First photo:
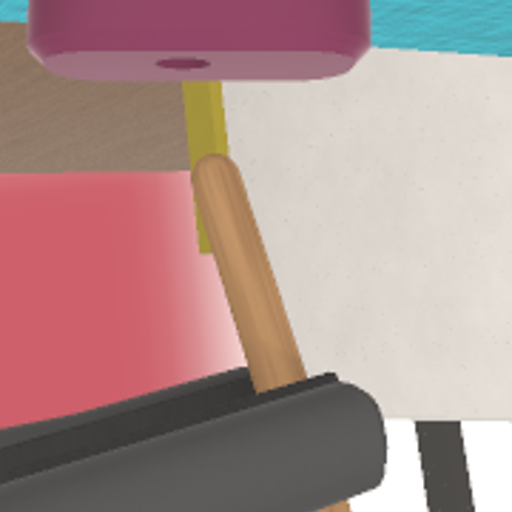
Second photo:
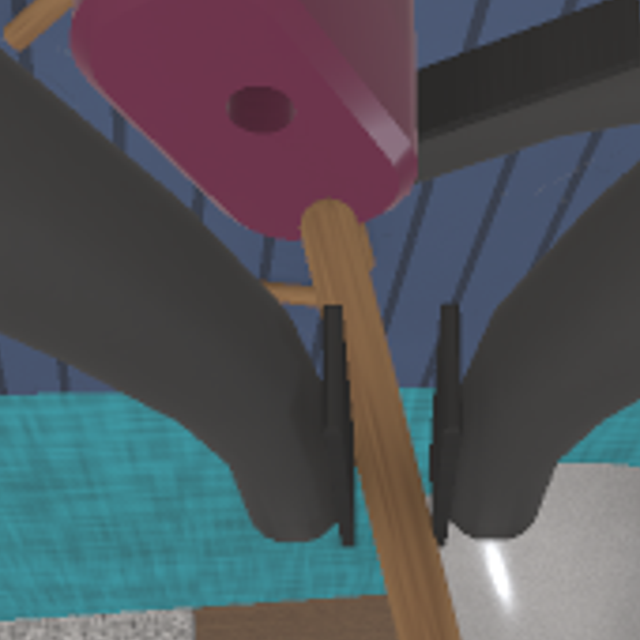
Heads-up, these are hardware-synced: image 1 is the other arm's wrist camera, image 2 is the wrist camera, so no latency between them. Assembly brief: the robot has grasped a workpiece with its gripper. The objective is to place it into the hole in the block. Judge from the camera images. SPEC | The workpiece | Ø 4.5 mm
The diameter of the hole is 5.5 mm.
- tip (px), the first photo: (208, 155)
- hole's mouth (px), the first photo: (182, 63)
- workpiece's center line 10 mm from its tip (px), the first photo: (242, 263)
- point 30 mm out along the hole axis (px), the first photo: (181, 391)
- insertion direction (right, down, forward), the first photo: [0.00, -0.97, 0.25]
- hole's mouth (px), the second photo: (260, 110)
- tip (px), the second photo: (322, 202)
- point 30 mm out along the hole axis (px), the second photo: (248, 434)
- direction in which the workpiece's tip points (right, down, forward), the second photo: [-0.23, -0.96, 0.18]
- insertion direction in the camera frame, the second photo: [0.00, -0.91, 0.40]
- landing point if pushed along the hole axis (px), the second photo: (324, 109)
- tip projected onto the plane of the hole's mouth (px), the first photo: (208, 54)

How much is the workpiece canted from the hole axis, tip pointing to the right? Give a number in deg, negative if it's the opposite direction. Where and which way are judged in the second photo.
-14.0

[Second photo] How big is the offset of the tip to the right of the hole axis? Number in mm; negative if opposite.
5.1

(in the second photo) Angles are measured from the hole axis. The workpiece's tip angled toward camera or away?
toward

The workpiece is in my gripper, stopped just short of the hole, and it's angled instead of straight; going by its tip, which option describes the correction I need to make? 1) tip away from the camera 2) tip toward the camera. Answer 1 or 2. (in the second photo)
1

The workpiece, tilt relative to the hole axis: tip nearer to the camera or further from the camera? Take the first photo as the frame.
further

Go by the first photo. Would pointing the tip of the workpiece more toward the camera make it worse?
No

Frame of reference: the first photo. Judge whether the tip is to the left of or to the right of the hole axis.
right

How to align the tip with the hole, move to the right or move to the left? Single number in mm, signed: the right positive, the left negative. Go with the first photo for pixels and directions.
-2.4
